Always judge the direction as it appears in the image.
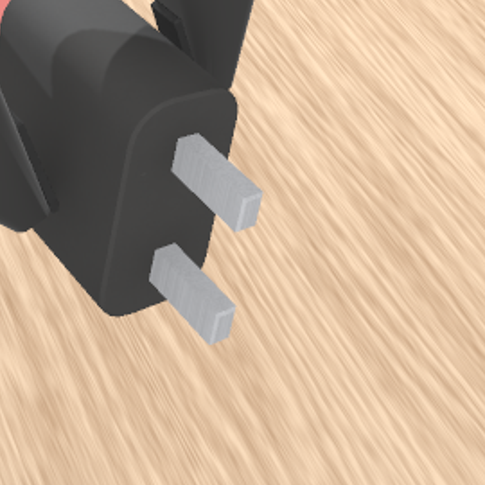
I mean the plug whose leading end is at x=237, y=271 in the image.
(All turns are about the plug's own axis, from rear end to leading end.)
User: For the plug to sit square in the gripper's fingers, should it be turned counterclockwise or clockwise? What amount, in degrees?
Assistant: Counterclockwise, 27°

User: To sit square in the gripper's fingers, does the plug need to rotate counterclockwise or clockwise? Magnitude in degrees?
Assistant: Counterclockwise, 27°
